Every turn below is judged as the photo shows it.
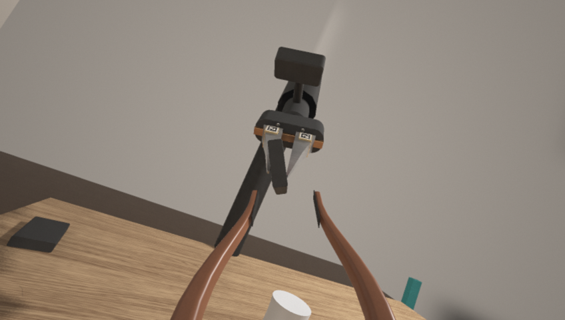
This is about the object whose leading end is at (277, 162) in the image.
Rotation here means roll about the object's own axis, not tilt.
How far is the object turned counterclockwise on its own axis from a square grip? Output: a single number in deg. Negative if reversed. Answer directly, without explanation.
20

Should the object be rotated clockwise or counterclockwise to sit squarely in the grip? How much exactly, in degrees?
Clockwise, 20°
